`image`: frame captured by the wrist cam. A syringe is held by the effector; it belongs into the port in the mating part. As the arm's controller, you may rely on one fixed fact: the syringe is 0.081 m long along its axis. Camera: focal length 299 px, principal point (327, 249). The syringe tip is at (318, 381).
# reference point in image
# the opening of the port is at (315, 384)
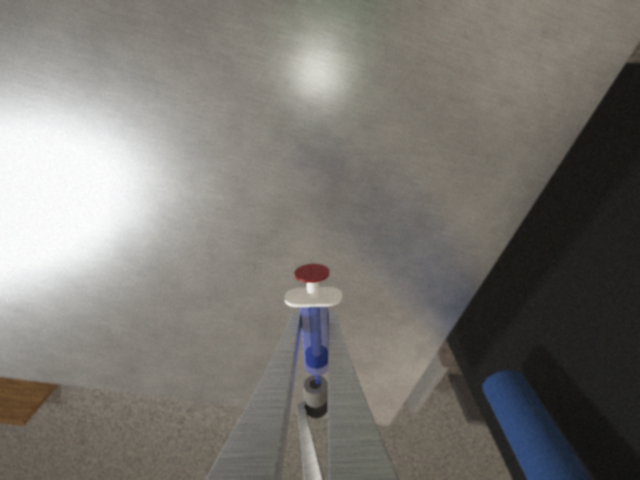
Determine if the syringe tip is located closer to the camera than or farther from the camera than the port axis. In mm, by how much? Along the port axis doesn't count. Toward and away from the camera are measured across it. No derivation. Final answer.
Closer, 0.9 mm
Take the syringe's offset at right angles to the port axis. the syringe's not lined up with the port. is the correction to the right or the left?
to the left
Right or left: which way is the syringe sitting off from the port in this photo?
right
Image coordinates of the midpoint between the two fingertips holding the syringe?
(315, 316)
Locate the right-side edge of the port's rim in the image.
(321, 383)
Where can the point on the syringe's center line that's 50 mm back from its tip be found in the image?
(314, 318)
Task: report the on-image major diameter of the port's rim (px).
12 px
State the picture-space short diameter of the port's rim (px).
10 px
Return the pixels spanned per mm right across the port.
1.5
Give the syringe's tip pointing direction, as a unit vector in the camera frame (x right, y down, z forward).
[0.03, 0.91, 0.41]
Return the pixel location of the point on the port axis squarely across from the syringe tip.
(315, 381)
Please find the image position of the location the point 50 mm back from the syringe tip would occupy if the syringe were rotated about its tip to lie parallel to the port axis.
(314, 318)
